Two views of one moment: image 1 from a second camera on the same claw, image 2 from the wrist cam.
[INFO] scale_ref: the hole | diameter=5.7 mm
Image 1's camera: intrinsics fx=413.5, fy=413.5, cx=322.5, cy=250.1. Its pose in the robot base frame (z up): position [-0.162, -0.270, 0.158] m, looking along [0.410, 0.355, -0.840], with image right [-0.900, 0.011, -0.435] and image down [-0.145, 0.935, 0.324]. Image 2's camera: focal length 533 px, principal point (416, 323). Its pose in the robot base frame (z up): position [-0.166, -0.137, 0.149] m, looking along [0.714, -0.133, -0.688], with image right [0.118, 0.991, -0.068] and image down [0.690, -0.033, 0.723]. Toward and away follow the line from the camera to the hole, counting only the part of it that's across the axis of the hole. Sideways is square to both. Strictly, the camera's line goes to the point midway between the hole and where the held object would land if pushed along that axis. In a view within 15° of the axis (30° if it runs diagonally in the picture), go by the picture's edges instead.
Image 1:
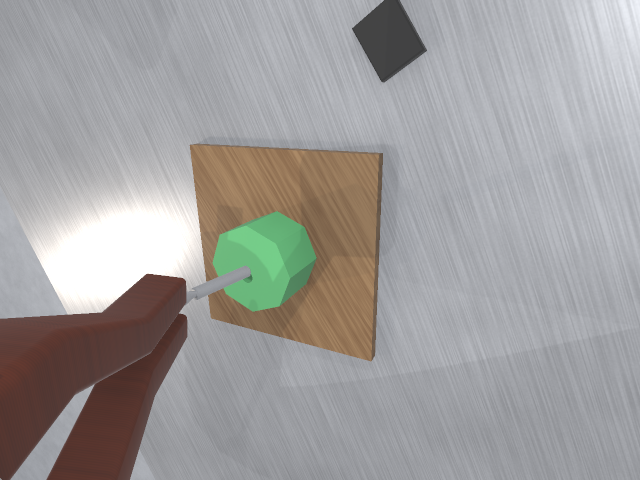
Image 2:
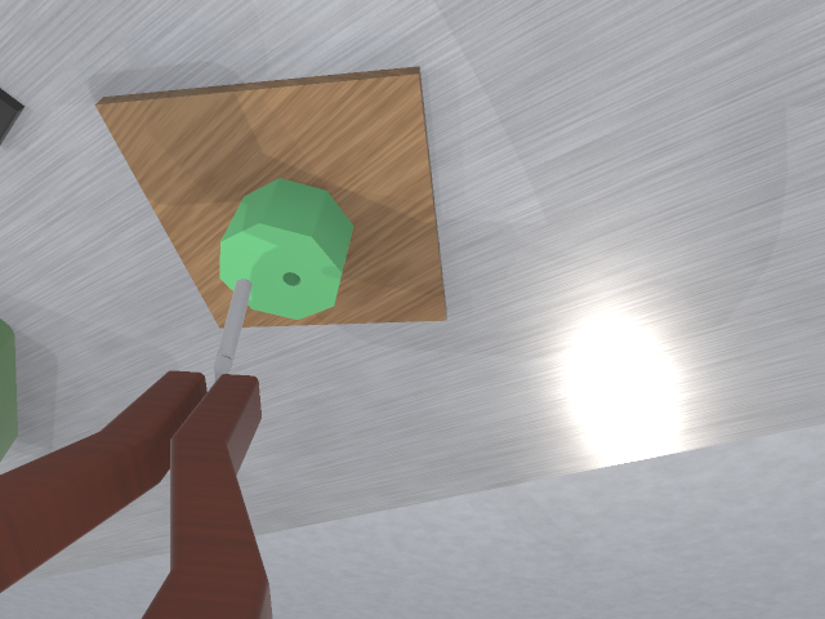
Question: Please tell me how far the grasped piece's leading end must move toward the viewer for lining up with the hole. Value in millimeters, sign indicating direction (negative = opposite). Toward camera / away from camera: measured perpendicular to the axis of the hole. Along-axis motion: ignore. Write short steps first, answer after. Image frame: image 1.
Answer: Image 1: leading end at (247, 270), hole at (246, 276)
Image 2: leading end at (244, 282), hole at (291, 279)
Let g be the gap along the axis, d the offset away from image 1's camera, and s the offset downward in image 1
s ≈ -1.9 mm
In image 1 it looks -1.5 mm out along the axis: 0.69 g + 0.73 d + 0.01 s = -1.5
In image 2 it looks -12.1 mm across the axis (right is positive): 0.91 d + 0.41 s = -12.1
Solving: g = 11.0 mm, d = -12.4 mm
Final answer: -12.4
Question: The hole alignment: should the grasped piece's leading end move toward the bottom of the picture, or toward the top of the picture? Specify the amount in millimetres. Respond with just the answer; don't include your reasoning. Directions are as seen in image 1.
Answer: 1.9 mm down
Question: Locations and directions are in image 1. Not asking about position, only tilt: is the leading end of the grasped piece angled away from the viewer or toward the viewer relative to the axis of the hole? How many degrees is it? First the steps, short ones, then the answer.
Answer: If it were straight, the grasped piece would be seen about 43° from end-on
It's seen about 53° from end-on
Its tail end leans 53 - 43 = 10° away from the viewer, so its leading end points toward the viewer
Final answer: 10 degrees toward
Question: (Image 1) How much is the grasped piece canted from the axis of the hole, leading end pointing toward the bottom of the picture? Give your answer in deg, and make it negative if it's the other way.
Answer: 7
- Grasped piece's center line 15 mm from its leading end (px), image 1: (216, 284)
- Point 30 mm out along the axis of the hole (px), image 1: (198, 307)
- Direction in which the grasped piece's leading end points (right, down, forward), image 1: [0.61, -0.29, 0.74]
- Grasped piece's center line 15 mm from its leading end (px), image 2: (233, 327)
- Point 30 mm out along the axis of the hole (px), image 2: (266, 352)
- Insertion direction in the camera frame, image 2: [0.07, -0.72, 0.69]
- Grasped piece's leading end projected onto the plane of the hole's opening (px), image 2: (255, 258)
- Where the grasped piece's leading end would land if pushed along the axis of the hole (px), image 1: (263, 261)
